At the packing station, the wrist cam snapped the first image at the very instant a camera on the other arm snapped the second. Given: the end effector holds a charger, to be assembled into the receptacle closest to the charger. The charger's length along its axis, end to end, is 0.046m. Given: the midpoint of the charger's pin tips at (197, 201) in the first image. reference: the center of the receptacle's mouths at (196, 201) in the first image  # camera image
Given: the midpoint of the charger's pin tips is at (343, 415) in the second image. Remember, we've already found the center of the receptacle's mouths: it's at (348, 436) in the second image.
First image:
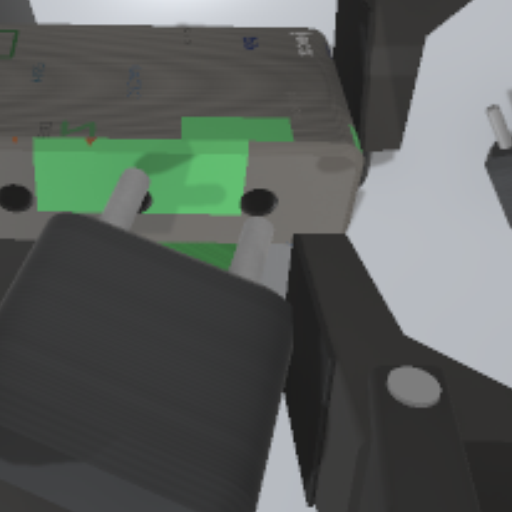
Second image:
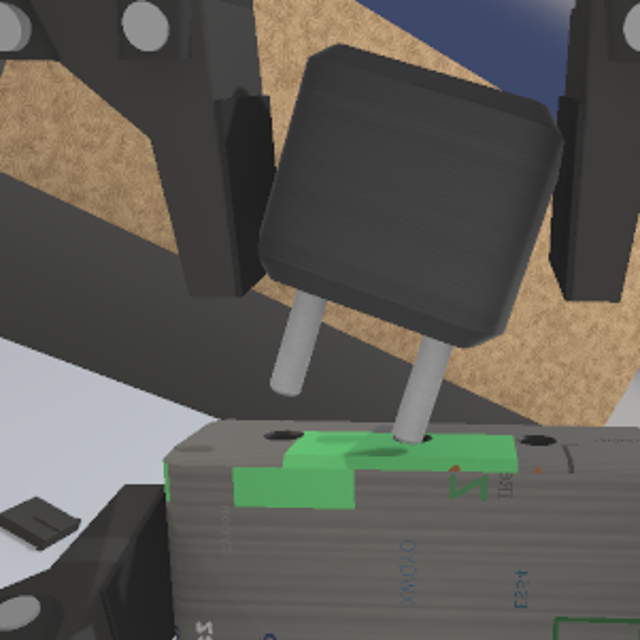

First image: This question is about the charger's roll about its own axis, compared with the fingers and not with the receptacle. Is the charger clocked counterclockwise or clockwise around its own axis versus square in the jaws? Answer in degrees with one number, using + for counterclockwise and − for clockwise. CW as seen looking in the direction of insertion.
-11
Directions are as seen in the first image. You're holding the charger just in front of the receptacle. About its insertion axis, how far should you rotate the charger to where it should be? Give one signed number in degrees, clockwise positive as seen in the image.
-12°
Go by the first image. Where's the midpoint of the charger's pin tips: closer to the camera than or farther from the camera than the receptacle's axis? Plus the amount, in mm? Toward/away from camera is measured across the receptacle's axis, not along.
4.1 mm closer
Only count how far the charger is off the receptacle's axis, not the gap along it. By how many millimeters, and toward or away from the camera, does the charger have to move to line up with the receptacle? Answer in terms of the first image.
4.1 mm away from the camera.
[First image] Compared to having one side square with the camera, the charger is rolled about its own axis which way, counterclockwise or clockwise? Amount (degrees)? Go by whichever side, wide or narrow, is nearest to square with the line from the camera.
0 degrees
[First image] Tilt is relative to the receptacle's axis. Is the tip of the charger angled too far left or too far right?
Too far right
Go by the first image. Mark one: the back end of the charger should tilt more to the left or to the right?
right
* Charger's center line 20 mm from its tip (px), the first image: (157, 305)
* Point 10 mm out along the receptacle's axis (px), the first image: (199, 250)
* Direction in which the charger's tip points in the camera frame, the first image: [0.32, -0.60, 0.73]
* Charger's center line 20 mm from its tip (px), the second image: (386, 278)
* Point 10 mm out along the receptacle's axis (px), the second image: (346, 369)
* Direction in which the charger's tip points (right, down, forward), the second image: [-0.31, 0.93, 0.18]
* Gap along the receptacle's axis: 4.1 mm
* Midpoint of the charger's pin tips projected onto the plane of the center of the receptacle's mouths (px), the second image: (344, 444)
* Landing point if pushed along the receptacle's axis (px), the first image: (196, 181)
